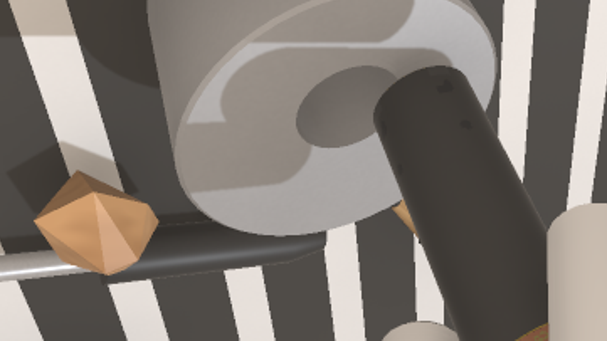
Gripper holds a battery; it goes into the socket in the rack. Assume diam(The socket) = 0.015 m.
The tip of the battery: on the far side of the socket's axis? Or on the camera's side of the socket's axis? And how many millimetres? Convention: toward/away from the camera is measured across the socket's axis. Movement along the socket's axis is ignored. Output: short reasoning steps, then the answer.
Tip at (421, 101), socket at (349, 107)
Gap along the axis ≈ 2.6 mm
Pushed straight in, it lands at (414, 88)
Its miss has a component of 12.6 px away from the camera
Scale that way ≈ 4.7 px/mm
Offset = 12.6 / 4.7 = 2.7 mm
Answer: 2.7 mm to the far side
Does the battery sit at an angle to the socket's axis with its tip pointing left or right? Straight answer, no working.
Right
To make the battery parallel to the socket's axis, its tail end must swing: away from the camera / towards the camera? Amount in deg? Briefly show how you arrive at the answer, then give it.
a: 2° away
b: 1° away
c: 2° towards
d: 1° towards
Tip at (421, 101)
30 mm back along its center line: (511, 298)
If it were straight, that would be at (516, 289)
The difference has a component of 5.0 px away from the camera
At about 4.39 px/mm, that's 5.0 / 4.39 = 1.1 mm
Its tail end leans asin(1.1 / 30) = 2° that way, so its tip points towards the camera
Answer: c
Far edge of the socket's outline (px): (365, 138)
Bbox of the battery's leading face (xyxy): [372, 63, 467, 137]
